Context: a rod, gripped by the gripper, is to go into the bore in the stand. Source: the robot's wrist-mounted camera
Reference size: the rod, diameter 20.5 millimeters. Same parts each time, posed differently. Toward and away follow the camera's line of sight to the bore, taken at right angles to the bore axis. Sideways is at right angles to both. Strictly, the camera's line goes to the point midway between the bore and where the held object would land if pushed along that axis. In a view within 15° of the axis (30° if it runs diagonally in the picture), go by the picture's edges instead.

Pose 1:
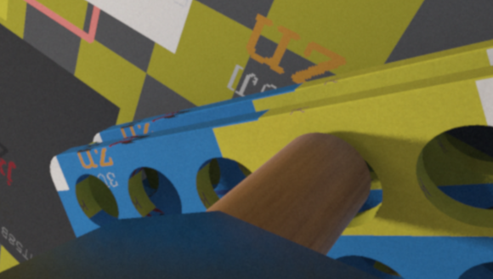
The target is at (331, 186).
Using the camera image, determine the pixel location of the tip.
(323, 174)

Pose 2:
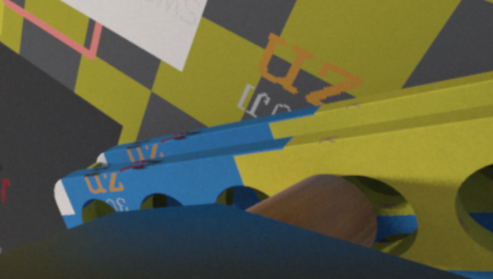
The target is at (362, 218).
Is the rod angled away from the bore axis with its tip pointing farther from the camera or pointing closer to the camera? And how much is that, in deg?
farther, 8°
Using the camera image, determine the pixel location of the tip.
(329, 217)

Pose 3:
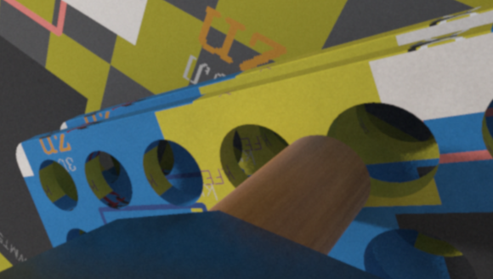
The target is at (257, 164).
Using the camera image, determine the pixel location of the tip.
(323, 176)

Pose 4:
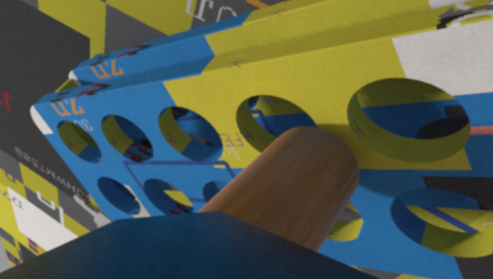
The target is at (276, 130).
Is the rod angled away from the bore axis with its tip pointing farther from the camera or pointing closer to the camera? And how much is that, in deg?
farther, 18°
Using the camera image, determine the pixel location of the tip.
(312, 167)

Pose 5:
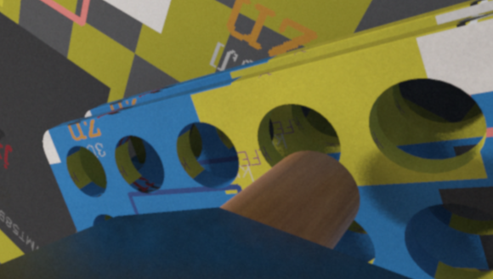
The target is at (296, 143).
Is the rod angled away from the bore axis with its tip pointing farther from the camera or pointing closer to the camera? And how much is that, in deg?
farther, 5°
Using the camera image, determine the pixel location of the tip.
(313, 192)

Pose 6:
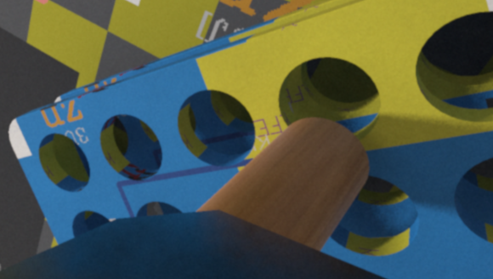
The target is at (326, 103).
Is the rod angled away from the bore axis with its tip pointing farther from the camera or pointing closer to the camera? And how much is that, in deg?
closer, 6°
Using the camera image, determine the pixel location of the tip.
(321, 158)

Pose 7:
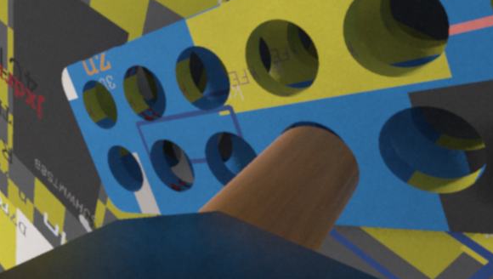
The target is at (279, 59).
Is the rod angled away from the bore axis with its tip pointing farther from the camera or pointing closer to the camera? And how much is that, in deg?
farther, 6°
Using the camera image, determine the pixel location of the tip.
(312, 167)

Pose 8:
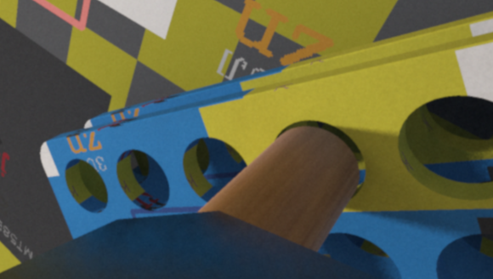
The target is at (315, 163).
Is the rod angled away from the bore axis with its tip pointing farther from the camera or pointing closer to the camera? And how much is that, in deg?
0°
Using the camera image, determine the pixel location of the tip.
(312, 167)
